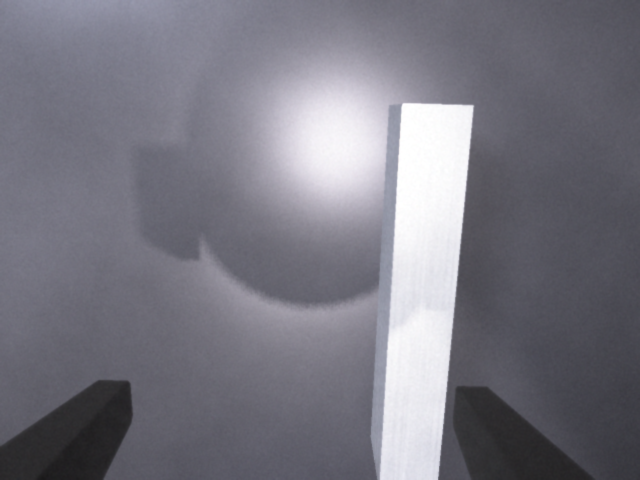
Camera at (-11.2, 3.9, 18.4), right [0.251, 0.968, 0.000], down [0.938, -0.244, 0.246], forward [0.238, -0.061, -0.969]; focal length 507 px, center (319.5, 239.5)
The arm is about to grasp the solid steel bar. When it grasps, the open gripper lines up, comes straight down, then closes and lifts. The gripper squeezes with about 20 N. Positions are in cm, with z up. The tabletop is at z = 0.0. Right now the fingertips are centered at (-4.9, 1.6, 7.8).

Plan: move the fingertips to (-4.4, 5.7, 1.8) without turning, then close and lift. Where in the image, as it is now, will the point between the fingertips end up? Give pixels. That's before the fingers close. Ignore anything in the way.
(421, 292)

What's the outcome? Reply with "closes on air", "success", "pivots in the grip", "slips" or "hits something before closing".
success

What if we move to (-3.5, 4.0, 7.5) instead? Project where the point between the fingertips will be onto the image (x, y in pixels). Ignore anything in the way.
(403, 425)

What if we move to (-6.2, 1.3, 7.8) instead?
(267, 353)

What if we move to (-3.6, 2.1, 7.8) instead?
(327, 442)

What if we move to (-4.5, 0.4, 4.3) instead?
(265, 357)
